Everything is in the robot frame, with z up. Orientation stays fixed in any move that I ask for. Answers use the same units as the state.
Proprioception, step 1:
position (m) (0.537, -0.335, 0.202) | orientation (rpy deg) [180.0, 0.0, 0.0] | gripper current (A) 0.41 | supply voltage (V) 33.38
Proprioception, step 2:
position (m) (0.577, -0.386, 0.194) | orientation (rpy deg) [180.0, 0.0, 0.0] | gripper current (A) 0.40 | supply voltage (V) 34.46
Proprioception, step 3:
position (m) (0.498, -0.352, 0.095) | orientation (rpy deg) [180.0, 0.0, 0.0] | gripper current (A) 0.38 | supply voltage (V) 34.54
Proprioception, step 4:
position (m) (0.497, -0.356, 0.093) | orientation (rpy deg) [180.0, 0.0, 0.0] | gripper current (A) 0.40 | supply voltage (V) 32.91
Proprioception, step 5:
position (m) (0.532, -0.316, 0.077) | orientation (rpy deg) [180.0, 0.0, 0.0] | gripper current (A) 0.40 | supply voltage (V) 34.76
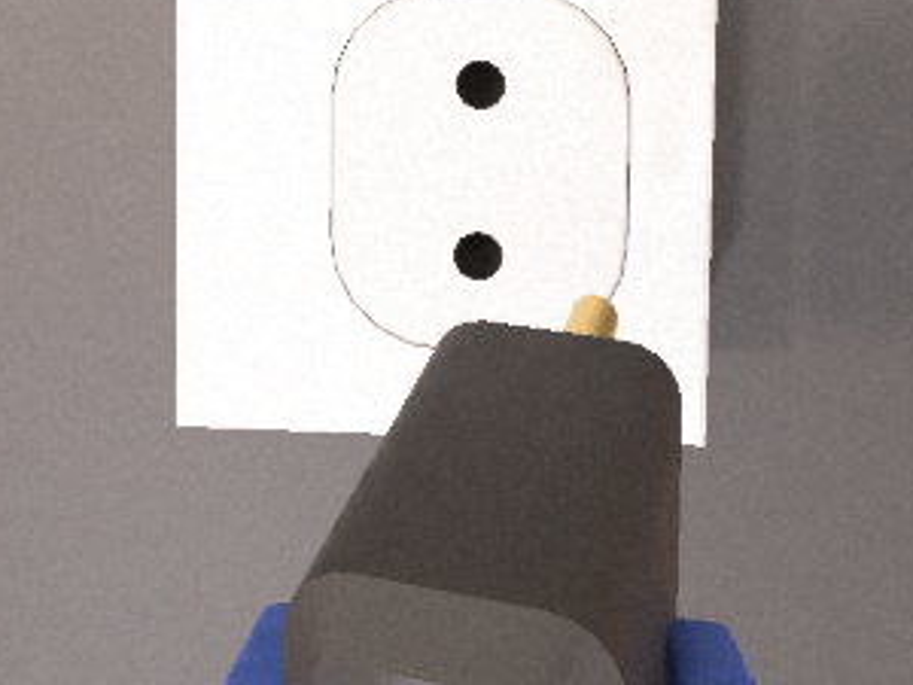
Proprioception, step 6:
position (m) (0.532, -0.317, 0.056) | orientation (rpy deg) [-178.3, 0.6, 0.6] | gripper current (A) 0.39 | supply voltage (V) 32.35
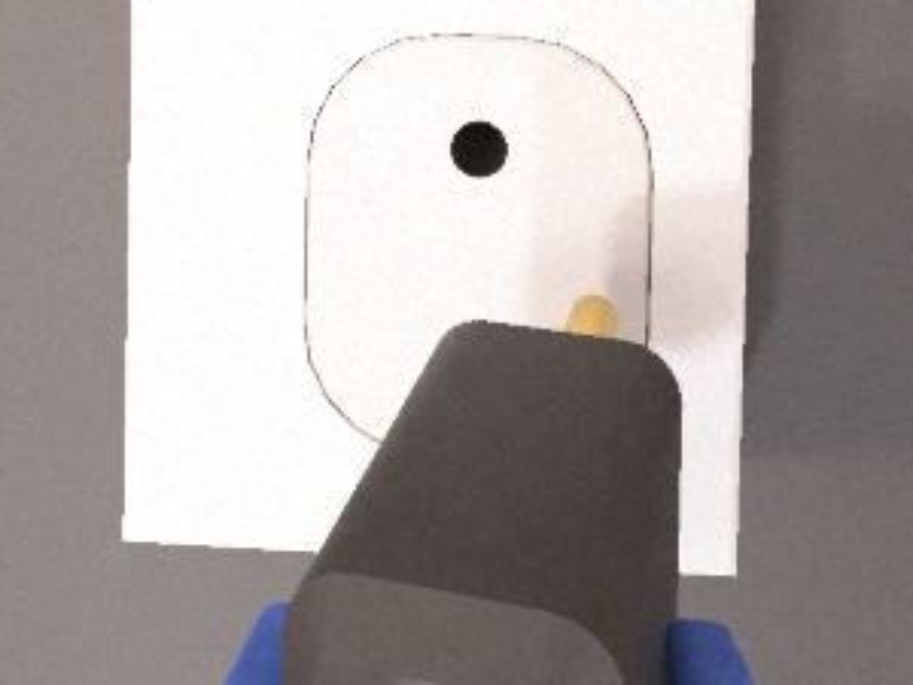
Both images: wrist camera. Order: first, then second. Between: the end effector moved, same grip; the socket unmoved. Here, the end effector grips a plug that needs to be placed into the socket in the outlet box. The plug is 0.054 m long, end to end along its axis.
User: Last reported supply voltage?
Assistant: 32.35 V
